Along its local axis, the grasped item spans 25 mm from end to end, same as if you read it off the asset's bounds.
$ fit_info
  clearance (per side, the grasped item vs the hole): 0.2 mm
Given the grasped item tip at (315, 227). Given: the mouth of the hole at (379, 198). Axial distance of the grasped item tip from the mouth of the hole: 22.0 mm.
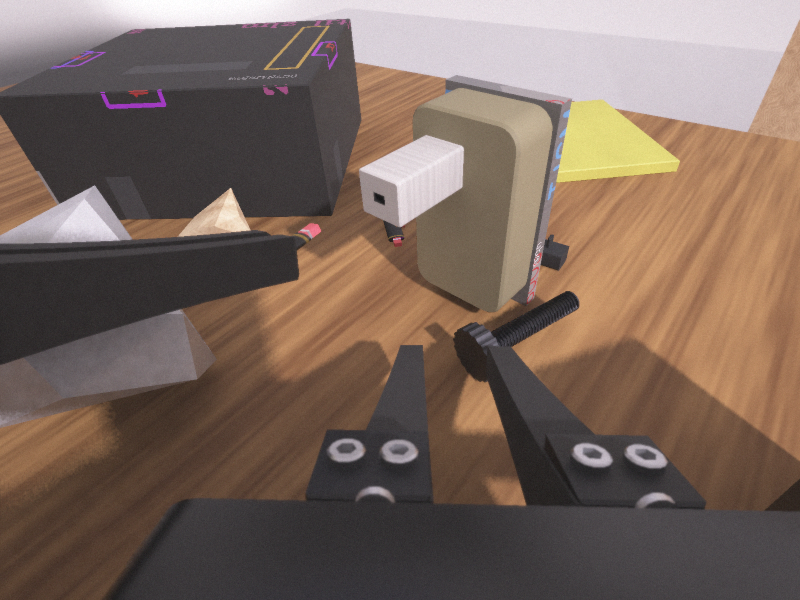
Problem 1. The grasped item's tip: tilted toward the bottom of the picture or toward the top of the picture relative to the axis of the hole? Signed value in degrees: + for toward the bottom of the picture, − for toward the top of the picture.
-6

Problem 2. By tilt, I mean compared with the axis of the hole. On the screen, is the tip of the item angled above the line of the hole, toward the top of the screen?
Yes

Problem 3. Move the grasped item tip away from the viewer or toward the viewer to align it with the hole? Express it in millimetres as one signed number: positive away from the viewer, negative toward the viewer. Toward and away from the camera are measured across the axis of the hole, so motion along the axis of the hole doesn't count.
0.4

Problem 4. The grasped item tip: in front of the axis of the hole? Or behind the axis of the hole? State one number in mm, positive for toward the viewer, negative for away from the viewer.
0.4

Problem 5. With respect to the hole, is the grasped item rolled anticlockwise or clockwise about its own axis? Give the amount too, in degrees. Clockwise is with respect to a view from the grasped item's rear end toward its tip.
Can't tell exactly from this view: somewhere between 13° anticlockwise and 44° anticlockwise. I'd look again from closer, or from another side.

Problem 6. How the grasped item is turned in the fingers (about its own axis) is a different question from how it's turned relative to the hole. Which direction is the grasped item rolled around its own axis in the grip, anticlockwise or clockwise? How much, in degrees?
Unclear from this view: probably between 9° clockwise and 22° anticlockwise. I'd look again from closer, or from another side.

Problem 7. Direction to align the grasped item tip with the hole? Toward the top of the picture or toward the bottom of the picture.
down
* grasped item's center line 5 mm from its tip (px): (301, 238)
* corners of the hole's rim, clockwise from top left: (373, 192), (384, 196), (384, 205), (374, 200)
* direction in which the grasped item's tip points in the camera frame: [0.65, -0.62, 0.45]
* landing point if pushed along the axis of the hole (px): (377, 192)
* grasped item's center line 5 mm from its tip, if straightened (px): (300, 235)
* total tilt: 7°
